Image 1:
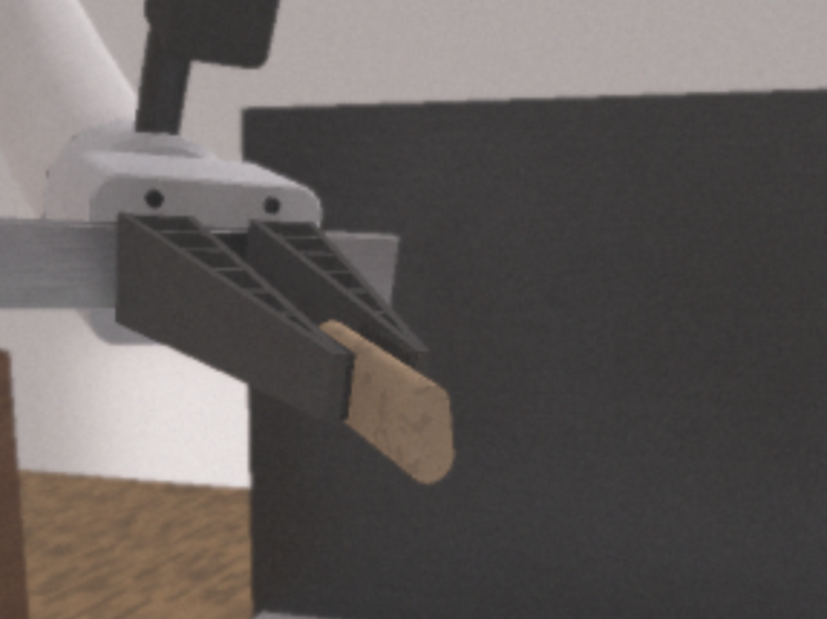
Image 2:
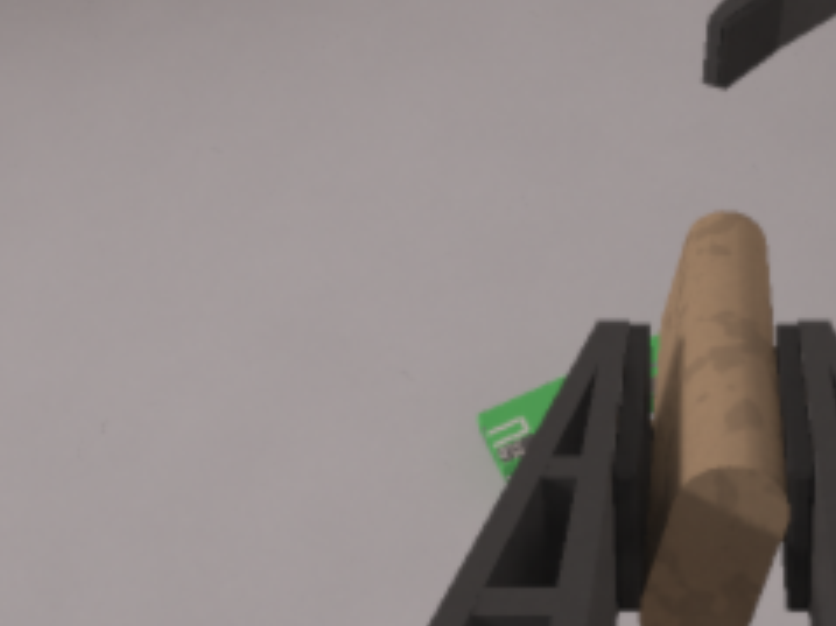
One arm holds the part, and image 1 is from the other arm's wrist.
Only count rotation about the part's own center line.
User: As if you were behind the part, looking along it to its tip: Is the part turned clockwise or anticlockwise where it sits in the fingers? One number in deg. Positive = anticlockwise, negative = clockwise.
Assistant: -15
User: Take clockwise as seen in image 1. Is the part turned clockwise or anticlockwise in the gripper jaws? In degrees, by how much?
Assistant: Anticlockwise, 15°
